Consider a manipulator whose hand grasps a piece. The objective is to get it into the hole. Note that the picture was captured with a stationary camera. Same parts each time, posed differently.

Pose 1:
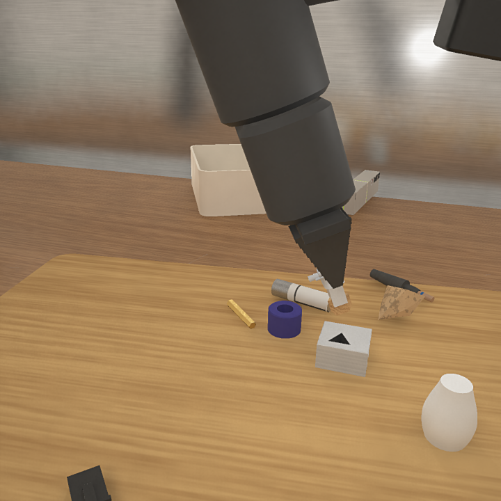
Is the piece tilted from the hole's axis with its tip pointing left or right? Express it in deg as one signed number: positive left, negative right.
-20
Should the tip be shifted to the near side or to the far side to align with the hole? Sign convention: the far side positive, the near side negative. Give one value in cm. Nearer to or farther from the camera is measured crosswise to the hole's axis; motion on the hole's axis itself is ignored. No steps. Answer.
-0.18
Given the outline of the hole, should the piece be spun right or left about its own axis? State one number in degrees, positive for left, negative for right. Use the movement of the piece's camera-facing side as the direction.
22
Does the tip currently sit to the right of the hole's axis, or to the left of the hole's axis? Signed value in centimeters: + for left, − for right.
0.05
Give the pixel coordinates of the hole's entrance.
(340, 339)
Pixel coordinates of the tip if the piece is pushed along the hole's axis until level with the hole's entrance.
(339, 337)

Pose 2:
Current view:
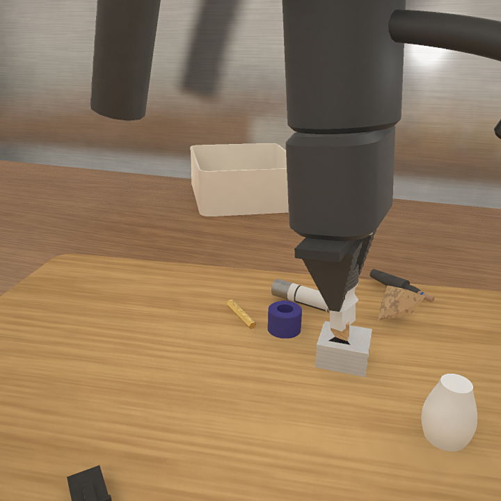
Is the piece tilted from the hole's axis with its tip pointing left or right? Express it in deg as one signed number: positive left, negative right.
-5
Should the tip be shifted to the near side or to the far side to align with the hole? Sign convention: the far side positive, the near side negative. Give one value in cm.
0.00
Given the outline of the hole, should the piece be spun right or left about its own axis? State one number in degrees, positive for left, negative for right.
-23
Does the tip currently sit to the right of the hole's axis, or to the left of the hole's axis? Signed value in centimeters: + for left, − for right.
-0.17
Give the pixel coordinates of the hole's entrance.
(340, 339)
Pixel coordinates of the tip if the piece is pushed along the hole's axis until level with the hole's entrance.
(342, 339)

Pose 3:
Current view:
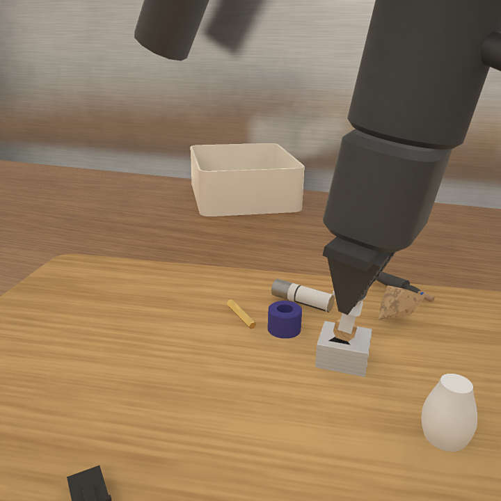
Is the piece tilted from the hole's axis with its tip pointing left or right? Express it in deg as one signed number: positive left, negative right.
9
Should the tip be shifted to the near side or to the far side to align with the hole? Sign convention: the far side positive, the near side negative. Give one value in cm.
-0.13
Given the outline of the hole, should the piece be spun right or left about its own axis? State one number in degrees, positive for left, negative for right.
-1
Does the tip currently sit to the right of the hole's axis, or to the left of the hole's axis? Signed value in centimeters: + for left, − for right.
-0.14
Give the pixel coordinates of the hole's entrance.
(340, 339)
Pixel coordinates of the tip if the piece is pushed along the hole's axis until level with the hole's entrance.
(342, 338)

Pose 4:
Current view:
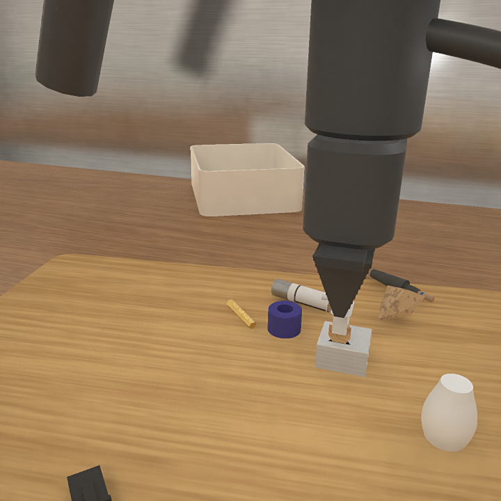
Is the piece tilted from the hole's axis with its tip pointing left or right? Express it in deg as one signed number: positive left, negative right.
0
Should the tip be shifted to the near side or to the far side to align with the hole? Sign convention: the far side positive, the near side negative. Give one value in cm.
0.17
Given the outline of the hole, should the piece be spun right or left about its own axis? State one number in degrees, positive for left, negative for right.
0
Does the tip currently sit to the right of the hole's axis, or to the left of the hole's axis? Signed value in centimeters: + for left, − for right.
0.04
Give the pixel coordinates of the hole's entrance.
(340, 339)
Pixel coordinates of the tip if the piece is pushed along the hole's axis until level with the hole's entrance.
(339, 340)

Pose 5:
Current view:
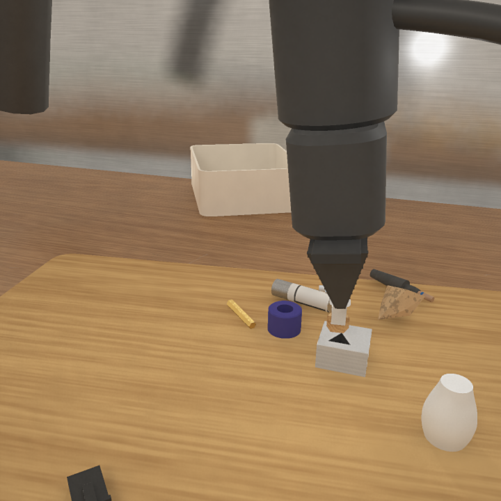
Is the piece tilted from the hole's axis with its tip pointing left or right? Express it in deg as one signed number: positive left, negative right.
0
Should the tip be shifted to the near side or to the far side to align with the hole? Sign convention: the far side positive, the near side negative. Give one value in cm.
0.22
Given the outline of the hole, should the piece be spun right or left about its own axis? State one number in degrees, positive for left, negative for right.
7
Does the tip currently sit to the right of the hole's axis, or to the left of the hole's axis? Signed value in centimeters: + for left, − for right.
0.24
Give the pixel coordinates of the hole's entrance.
(340, 339)
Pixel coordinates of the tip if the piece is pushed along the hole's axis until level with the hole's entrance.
(336, 340)

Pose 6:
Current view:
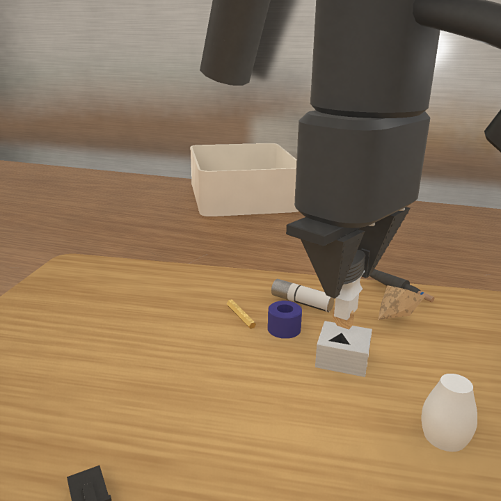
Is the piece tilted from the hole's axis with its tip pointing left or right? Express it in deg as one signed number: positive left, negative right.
0
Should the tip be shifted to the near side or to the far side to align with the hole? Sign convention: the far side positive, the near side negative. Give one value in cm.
0.02
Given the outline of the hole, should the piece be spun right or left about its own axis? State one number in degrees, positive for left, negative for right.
-16
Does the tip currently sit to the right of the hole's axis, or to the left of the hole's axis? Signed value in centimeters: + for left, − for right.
-0.19
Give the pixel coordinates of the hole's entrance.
(340, 339)
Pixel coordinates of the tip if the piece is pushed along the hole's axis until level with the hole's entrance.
(343, 339)
